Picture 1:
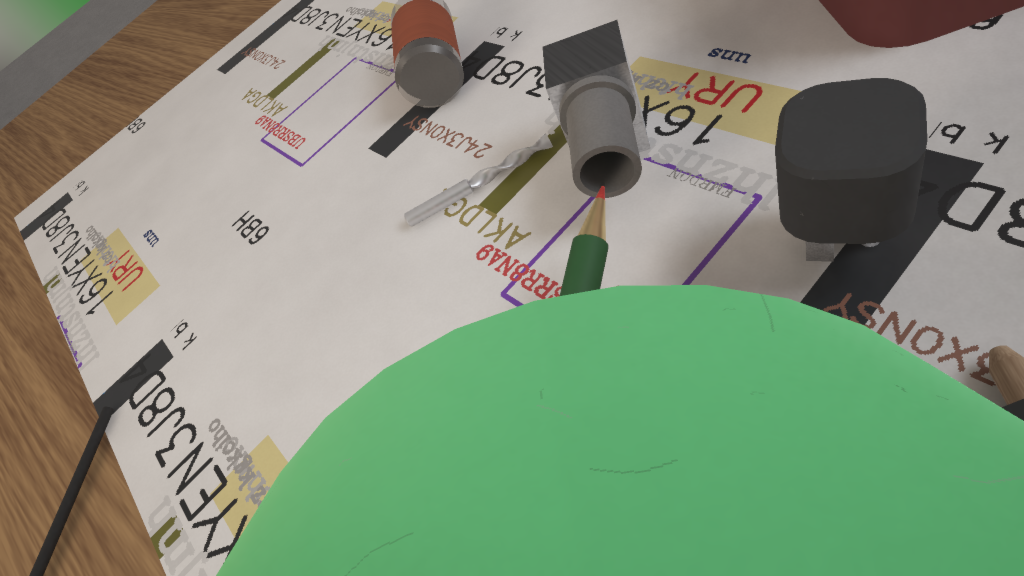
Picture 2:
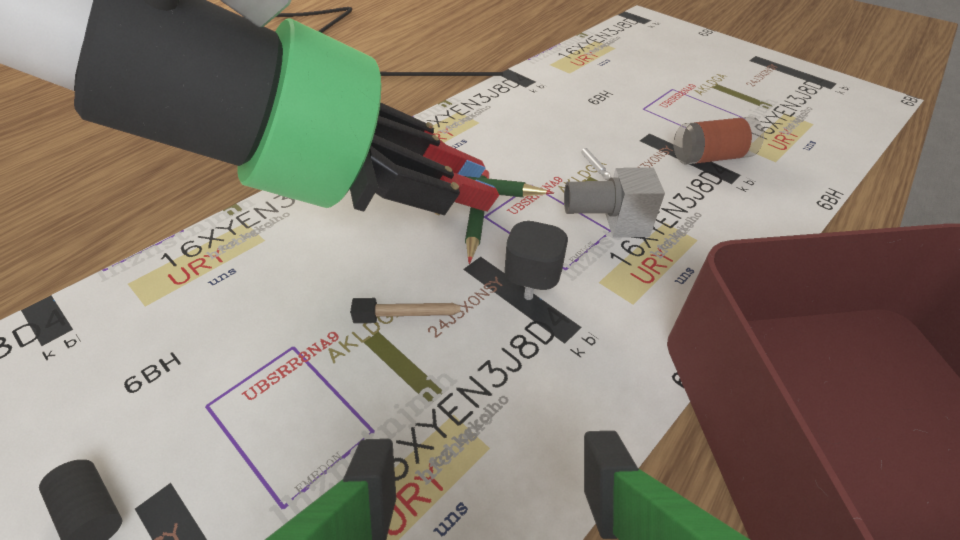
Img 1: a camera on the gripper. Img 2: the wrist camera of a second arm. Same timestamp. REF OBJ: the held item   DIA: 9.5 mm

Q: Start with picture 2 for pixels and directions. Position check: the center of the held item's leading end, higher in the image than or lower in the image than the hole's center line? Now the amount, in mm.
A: Higher, 3.0 mm
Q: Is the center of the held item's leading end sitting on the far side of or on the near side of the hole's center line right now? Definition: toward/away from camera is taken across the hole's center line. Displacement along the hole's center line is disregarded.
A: Near side
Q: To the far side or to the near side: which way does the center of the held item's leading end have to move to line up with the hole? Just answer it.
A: Far side
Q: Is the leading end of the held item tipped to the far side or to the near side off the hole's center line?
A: Near side
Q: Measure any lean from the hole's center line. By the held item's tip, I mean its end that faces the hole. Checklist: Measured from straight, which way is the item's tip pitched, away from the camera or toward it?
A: The tip is pitched 18.0° toward the camera.
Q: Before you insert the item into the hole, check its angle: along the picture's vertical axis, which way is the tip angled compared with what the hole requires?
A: Down
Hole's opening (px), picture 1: [607, 172]
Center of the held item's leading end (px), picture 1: [603, 186]
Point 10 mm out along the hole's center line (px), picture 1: [611, 197]
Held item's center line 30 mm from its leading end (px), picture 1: [581, 283]
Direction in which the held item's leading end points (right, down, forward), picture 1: [0.24, -0.87, 0.42]
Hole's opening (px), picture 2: [566, 197]
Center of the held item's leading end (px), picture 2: [554, 192]
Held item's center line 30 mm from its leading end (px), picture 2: [506, 188]
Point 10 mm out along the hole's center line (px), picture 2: [550, 197]
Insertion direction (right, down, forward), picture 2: [1.00, -0.02, 0.04]
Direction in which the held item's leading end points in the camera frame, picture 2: [0.96, 0.14, -0.25]
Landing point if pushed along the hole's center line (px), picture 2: [567, 192]
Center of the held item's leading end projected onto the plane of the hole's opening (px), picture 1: [600, 167]
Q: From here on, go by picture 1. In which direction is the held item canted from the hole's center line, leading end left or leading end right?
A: Right
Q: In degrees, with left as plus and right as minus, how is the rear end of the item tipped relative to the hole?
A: +17.1°
